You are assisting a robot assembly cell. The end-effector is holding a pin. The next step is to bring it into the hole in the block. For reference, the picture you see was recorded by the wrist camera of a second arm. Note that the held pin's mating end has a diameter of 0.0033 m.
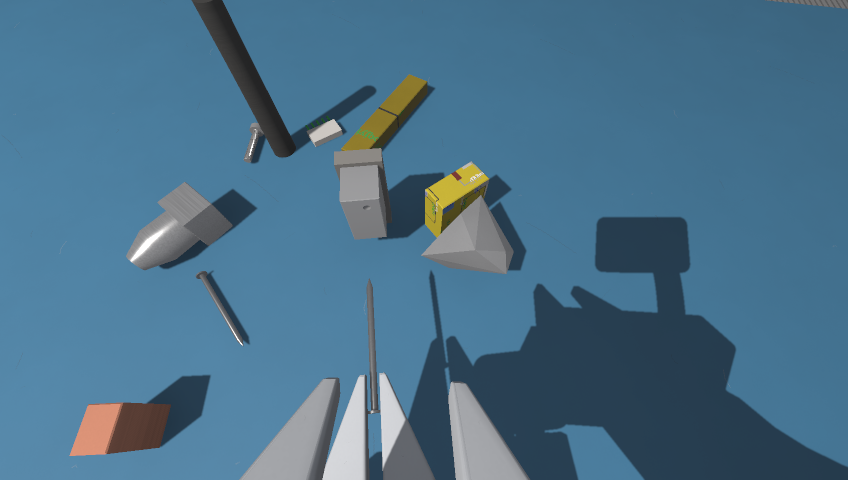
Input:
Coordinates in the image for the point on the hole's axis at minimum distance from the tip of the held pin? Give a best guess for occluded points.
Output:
[369, 277]
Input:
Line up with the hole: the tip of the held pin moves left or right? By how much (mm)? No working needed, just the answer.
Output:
0.0 mm
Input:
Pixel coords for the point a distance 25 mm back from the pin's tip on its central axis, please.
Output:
[371, 326]
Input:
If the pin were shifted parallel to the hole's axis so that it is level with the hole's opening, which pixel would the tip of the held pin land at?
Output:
[367, 209]
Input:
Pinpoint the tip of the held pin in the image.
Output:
[369, 278]
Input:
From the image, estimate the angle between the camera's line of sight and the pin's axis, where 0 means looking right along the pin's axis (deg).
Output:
68.3 deg
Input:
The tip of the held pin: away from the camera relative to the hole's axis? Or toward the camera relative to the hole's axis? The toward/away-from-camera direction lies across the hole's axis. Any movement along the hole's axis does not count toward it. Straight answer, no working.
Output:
away
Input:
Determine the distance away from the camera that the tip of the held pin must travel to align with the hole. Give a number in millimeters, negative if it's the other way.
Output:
-2.3
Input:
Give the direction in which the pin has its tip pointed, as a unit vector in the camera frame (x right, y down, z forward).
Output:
[-0.11, -0.88, 0.46]
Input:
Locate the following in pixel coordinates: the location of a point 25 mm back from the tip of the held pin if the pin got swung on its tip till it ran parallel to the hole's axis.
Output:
[370, 326]
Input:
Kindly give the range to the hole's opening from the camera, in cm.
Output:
20.0 cm
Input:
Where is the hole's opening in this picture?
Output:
[367, 207]
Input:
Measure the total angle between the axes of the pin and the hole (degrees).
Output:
0.6 deg
